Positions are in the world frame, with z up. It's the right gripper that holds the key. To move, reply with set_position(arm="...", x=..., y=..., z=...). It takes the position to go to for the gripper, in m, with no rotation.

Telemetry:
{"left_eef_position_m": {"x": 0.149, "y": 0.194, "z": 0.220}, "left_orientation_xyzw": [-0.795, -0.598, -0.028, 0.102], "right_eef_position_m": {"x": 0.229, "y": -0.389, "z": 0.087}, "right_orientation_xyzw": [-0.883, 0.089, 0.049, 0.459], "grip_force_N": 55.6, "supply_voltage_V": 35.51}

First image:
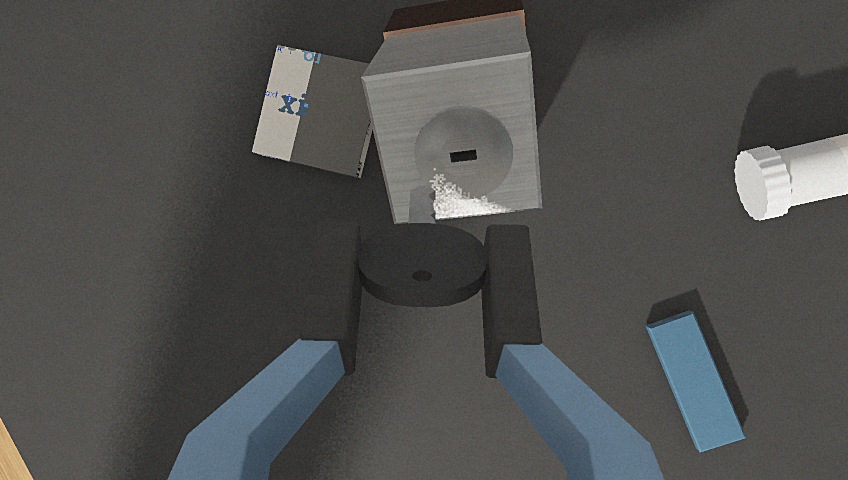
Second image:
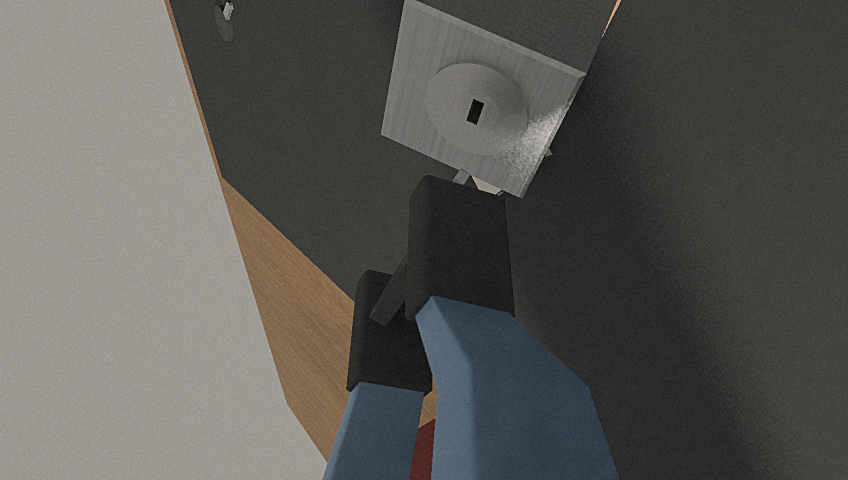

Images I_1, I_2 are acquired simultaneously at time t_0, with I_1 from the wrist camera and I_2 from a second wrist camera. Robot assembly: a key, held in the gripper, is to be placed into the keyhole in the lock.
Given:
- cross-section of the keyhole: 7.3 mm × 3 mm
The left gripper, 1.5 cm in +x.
set_position(arm="left", x=0.164, y=0.194, z=0.220)
